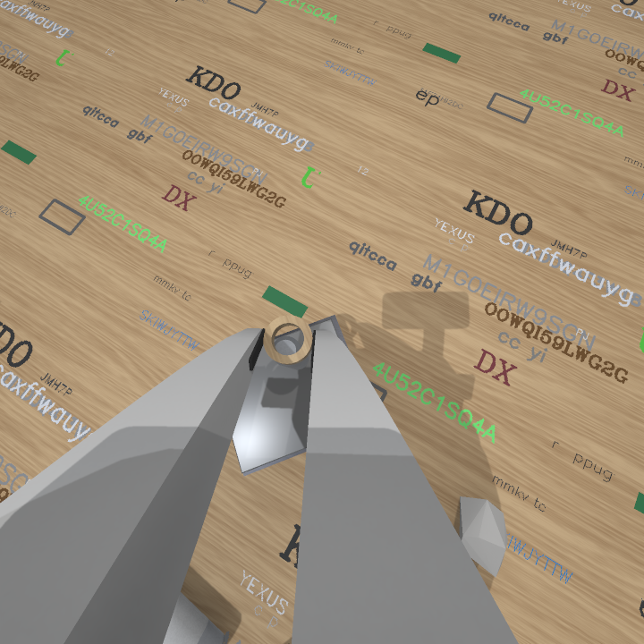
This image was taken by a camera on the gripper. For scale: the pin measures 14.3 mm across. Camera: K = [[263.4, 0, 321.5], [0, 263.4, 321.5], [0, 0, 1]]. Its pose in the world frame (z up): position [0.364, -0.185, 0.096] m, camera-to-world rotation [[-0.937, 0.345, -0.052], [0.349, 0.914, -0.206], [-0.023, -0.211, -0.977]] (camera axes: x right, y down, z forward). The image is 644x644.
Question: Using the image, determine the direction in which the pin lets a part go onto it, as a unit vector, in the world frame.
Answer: [0.00, 0.00, -1.00]

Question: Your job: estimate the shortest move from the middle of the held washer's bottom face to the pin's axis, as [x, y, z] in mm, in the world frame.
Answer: [3.6, 3.2, 0.0]

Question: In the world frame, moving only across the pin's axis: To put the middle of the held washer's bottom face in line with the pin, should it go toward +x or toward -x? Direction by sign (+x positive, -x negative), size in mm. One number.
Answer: 3.6

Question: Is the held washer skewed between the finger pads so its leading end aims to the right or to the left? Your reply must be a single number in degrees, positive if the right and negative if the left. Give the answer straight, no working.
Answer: 4.1

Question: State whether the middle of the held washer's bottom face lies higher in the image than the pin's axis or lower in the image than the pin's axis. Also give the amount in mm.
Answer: 4.2 mm higher

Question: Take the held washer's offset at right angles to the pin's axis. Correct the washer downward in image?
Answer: Yes

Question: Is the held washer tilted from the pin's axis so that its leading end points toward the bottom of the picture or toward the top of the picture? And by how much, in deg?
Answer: 2.6° down

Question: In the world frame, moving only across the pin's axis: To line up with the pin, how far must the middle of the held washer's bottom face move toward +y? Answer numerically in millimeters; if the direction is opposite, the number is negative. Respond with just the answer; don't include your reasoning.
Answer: 3.2

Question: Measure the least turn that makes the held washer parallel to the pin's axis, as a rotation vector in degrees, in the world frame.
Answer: [-3, -1, 0]

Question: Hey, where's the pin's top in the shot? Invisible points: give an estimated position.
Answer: [285, 350]

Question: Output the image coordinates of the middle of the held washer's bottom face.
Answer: [289, 341]

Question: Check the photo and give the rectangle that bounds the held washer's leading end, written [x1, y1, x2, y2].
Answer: [266, 318, 313, 365]

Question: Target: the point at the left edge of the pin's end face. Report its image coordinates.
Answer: [274, 350]

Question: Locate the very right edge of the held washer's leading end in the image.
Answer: [313, 340]

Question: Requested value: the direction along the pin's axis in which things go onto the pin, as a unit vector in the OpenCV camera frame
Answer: [0.02, 0.21, 0.98]

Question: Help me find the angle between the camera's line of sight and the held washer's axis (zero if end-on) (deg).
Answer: 14.8

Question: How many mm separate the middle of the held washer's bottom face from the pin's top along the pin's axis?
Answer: Unclear from nearly end-on: probably 0 to 12 mm. A side view would help.

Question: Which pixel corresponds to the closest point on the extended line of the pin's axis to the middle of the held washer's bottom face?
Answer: [284, 350]

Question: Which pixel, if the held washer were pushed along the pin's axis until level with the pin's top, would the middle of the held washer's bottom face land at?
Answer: [290, 341]

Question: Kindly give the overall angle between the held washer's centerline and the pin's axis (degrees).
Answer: 3.3
